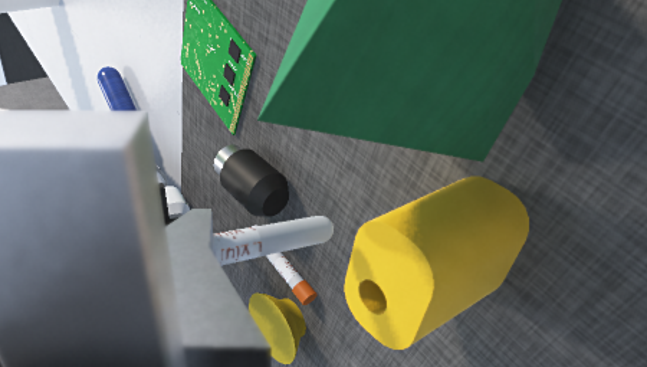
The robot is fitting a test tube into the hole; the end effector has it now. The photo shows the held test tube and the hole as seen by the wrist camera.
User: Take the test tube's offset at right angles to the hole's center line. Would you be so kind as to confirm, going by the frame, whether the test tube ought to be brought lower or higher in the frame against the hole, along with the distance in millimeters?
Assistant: Lower, 25.1 mm

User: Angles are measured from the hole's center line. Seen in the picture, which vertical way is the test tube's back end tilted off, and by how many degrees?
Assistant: Up, 9°

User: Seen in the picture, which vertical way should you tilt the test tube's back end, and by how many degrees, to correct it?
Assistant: Down, 9°

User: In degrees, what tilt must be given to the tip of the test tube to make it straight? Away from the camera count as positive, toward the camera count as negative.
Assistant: -7°

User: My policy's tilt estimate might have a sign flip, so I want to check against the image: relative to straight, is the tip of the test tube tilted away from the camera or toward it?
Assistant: The tip is tilted away from the camera.
